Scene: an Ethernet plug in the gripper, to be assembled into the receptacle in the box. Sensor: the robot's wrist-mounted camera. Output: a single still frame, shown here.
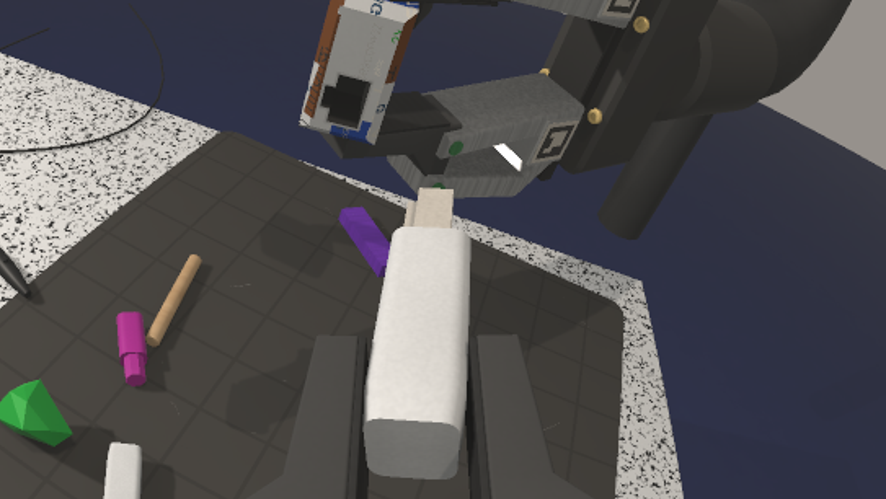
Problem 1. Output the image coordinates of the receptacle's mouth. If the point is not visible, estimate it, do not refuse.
(348, 102)

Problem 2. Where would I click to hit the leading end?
(435, 212)

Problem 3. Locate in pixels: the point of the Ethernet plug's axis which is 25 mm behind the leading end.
(427, 297)

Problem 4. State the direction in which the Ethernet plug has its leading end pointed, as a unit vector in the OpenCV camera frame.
[0.06, -0.55, 0.83]

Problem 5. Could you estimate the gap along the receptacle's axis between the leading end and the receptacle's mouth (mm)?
23

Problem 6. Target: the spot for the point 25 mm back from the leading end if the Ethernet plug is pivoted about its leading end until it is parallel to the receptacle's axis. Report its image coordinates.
(438, 305)

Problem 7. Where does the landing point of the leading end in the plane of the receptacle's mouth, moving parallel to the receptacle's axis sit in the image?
(433, 148)

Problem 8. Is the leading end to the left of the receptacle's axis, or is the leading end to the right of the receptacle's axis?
right

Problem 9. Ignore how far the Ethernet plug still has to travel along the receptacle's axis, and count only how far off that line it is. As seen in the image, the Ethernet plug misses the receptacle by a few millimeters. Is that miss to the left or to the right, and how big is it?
To the right, 20 mm

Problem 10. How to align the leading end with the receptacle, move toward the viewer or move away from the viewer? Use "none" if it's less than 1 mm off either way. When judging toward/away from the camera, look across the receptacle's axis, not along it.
toward

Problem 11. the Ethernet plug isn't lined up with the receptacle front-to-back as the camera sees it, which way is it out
back, away from the camera

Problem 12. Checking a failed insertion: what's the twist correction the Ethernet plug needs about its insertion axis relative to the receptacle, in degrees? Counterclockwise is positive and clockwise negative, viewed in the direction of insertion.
-17.2°

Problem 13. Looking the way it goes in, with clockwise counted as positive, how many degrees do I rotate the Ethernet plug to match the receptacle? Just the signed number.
+17.2

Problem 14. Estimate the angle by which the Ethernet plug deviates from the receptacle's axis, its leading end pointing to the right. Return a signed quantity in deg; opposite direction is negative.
4.8

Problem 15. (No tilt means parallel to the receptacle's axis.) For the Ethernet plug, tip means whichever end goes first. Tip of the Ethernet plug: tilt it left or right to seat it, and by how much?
Left by 4.8°

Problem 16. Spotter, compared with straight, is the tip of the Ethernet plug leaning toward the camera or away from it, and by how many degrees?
Away from the camera, 3.5°
